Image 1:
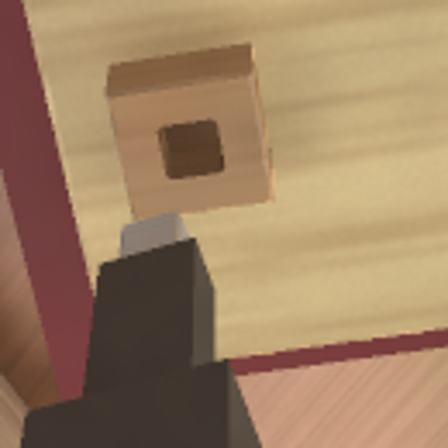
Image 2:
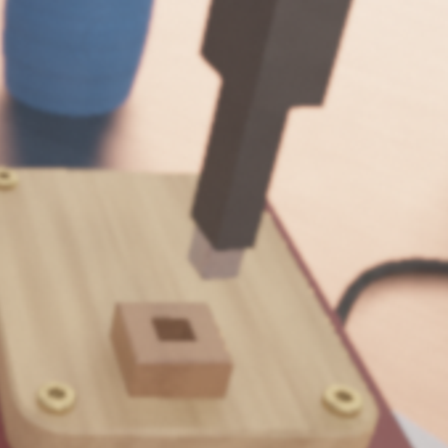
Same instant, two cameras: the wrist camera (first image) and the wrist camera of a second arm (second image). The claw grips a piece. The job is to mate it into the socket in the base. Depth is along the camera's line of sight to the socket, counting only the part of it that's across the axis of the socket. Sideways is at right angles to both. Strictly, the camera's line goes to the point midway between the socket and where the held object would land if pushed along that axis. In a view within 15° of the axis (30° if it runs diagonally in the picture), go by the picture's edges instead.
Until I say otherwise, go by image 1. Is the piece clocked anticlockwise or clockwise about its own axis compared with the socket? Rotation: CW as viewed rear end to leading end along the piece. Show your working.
Across its leading end, its midline runs from (130, 251) to (188, 234)
Matched to the socket, that would run from (128, 247) to (190, 238)
So it's rolled about 8° anticlockwise
=> anticlockwise

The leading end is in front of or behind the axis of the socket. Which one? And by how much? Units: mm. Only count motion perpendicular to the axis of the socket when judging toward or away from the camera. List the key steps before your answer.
Image 1: leading end at (159, 242), socket at (191, 149)
Image 2: leading end at (212, 268), socket at (173, 329)
Let g be the gap along the axis, d the offset away from image 1's camera, and s the offset to the right in image 1
s ≈ -2.4 mm
In image 1 it looks 7.9 mm out along the axis: 0.45 g + 0.9 d + 0.02 s = 7.9
In image 2 it looks 9.0 mm out along the axis: 0.8 g + 0.09 d + 0.59 s = 9.0
Solving: g = 12.7 mm, d = 2.5 mm
=> behind, 2.5 mm

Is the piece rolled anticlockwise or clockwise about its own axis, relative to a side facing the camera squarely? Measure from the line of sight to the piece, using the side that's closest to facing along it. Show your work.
Across its leading end, its midline runs from (130, 251) to (188, 234)
Square to the camera, that would run from (128, 240) to (190, 244)
So it's rolled about 22° anticlockwise
=> anticlockwise
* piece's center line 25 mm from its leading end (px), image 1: (148, 416)
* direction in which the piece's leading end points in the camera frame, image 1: [0.01, -0.49, 0.87]
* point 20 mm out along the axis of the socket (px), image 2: (201, 208)
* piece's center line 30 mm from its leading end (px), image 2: (263, 59)
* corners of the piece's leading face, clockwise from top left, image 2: (185, 258), (222, 255), (239, 278), (201, 281)
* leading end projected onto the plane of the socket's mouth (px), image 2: (193, 343)
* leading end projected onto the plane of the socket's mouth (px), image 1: (163, 174)
